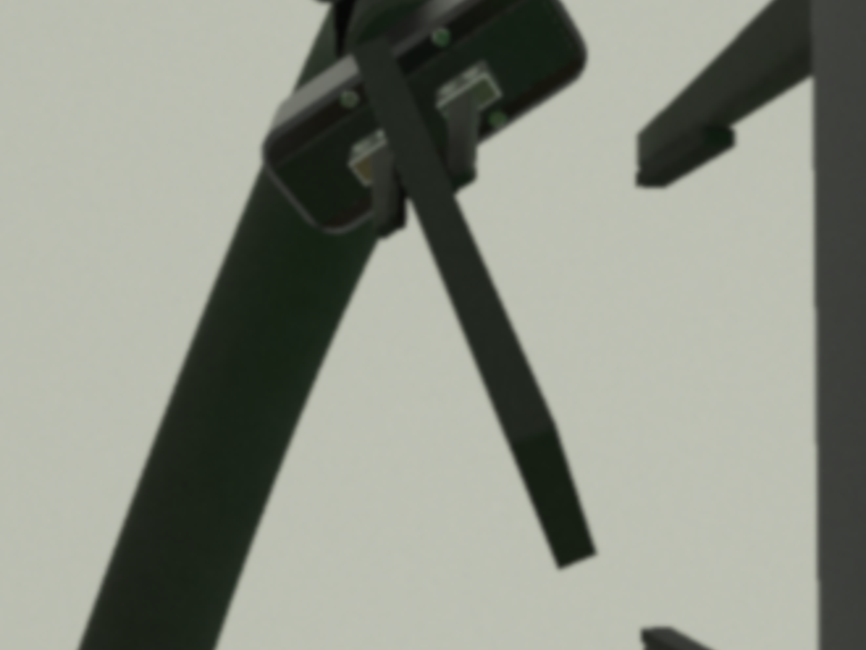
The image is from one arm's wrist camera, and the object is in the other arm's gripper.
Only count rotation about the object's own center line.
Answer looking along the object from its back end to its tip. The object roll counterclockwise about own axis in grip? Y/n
Yes
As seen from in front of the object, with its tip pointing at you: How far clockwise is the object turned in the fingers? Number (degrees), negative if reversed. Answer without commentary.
18
